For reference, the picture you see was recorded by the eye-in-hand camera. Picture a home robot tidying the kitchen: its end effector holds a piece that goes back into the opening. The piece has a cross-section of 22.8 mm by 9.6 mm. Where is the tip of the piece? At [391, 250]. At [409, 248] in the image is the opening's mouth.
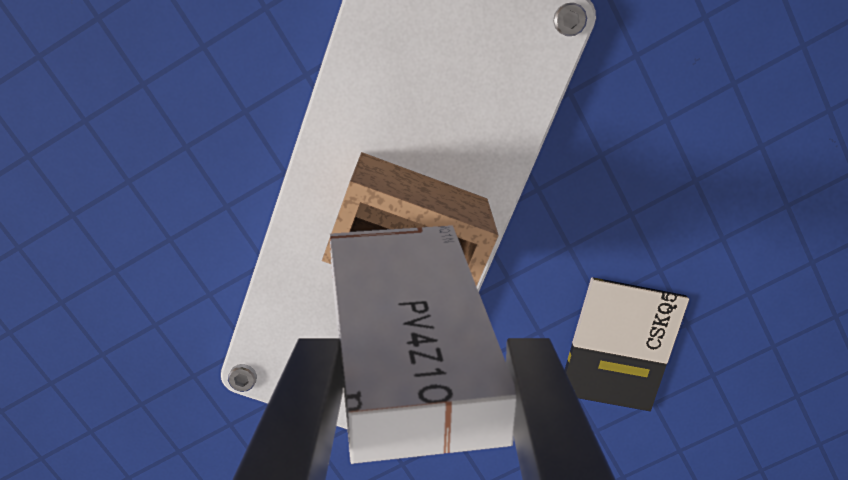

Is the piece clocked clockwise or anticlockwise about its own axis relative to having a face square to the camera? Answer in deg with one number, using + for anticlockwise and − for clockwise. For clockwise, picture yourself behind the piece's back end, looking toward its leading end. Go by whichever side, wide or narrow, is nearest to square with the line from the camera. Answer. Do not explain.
-11.0
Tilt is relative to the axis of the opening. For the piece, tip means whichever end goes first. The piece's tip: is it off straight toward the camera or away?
Toward, by 11.9°.
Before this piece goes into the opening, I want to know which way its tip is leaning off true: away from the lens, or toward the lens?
Toward the lens
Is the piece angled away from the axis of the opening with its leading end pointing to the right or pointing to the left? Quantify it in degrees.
10.3° left
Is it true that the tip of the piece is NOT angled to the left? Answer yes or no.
no
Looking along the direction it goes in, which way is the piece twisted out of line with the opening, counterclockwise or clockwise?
It's twisted 20.7° counterclockwise out of line.
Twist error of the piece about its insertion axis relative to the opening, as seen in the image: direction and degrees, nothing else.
counterclockwise 20.7°
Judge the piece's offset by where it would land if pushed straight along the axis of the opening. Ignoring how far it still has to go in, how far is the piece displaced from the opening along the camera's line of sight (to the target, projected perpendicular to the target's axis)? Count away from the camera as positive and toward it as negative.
-0.7 mm
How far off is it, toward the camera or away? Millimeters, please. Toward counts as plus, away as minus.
+0.7 mm
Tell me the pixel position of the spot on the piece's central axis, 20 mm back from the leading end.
[406, 313]
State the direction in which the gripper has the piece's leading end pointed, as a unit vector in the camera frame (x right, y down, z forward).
[-0.16, -0.51, 0.85]
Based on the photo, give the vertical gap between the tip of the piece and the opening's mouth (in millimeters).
4.3
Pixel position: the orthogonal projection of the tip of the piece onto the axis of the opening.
[409, 255]
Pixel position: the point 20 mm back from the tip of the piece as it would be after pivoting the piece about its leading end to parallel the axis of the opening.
[386, 290]
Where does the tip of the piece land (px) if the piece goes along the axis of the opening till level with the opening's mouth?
[392, 243]
